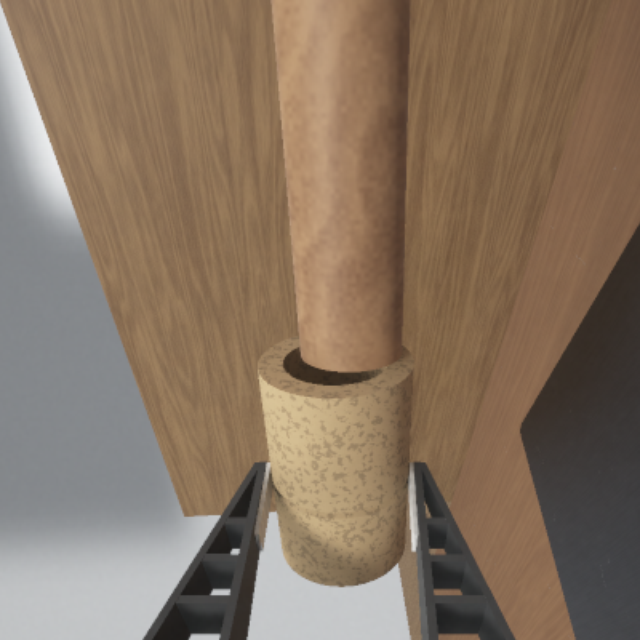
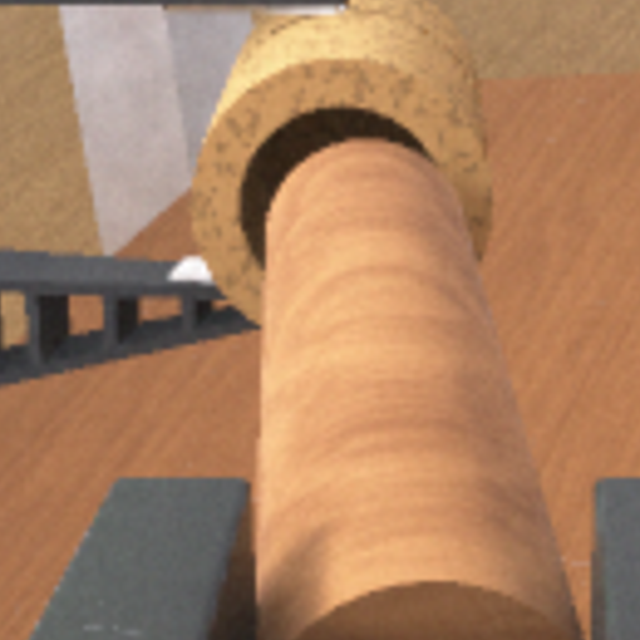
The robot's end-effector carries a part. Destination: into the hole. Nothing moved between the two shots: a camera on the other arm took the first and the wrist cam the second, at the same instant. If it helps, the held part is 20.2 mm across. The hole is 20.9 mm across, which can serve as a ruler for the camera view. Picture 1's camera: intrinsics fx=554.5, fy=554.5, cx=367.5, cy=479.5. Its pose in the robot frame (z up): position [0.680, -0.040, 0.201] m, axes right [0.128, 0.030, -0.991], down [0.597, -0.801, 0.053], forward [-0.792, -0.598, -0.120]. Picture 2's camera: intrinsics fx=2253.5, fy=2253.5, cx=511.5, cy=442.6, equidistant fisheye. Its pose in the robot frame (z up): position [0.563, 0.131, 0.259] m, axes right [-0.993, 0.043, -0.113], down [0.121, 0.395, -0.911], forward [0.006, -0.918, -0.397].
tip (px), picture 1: [351, 352]
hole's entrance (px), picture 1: [336, 360]
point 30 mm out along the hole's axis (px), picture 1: [328, 191]
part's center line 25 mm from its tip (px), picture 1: [347, 214]
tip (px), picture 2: [366, 237]
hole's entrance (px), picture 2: [341, 206]
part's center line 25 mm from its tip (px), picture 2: [375, 311]
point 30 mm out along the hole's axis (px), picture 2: [330, 296]
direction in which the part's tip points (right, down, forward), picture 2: [-0.09, -0.36, 0.93]
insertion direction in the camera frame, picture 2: [-0.04, -0.36, 0.93]
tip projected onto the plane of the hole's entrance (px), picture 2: [366, 235]
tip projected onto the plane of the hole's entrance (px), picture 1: [351, 355]

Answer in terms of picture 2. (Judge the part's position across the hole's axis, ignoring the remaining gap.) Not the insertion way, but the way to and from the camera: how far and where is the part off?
2.7 mm too far from the camera

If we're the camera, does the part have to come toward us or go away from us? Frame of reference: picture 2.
toward us

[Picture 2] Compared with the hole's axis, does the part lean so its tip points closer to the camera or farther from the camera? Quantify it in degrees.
1° farther

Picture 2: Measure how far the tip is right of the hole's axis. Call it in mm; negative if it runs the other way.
2.8

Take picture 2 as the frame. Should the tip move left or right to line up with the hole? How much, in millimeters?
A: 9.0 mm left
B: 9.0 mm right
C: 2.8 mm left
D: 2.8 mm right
C

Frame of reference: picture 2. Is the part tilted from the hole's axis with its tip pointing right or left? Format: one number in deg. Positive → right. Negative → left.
-3
